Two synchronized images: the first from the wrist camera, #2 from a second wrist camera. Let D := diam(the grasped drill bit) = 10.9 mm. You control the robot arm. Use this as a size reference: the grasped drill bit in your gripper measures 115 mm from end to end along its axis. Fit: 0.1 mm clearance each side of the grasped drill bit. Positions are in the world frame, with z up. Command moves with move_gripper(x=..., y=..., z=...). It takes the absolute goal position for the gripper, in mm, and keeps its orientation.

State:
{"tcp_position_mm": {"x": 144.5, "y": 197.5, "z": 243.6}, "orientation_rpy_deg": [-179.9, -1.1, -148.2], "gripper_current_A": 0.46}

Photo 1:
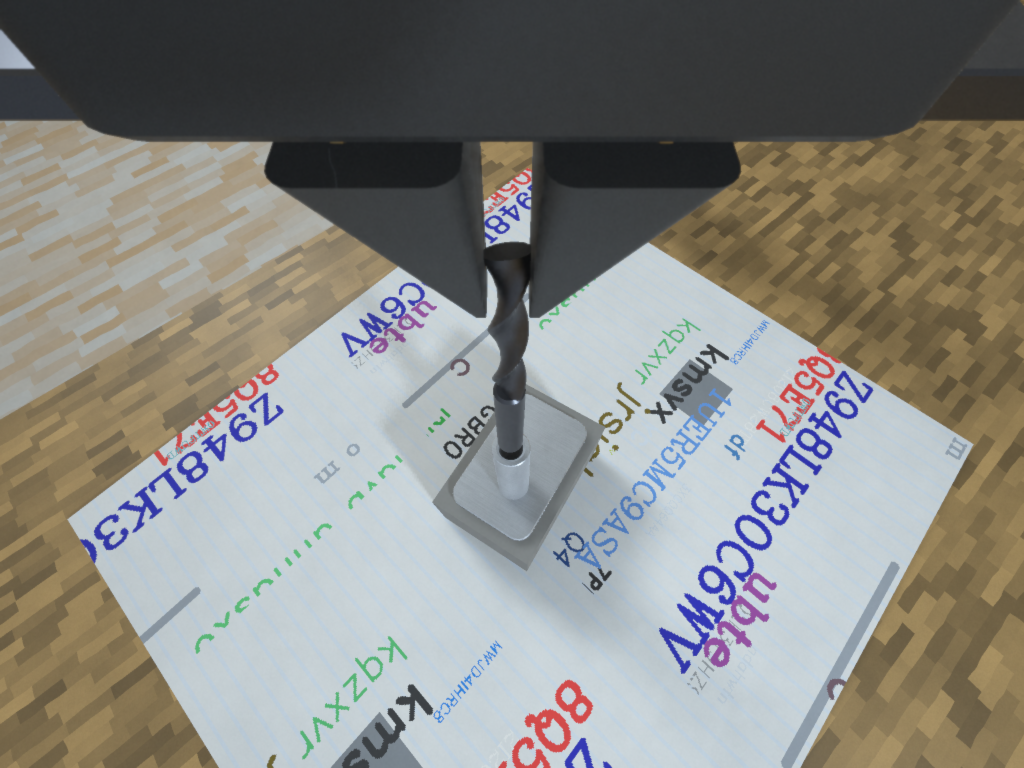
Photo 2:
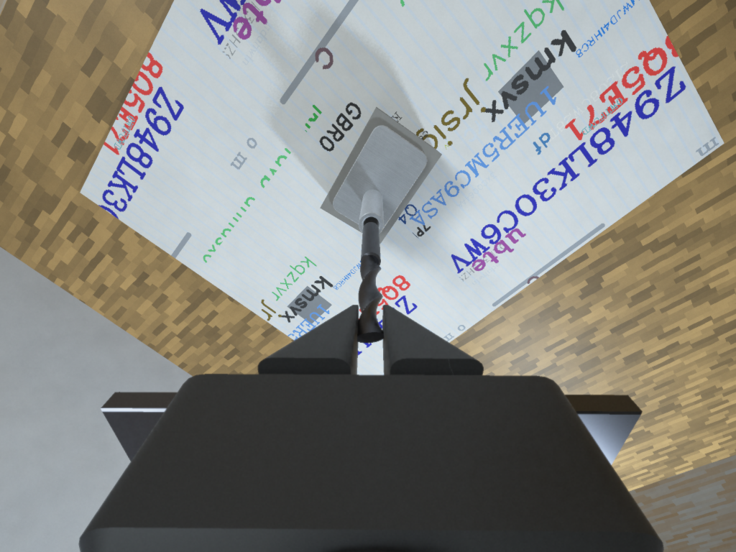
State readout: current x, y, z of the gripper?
{"x": 144.5, "y": 197.5, "z": 243.6}
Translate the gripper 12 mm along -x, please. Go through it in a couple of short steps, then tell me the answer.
Now at {"x": 144.5, "y": 197.5, "z": 243.6}
Move by {"x": -12.0, "y": 0.0, "z": 0.0}
x: 144.5 - 12.0 = 132.5
y: 197.5 + 0.0 = 197.5
z: 243.6 + 0.0 = 243.6
=> move_gripper(x=132.5, y=197.5, z=243.6)
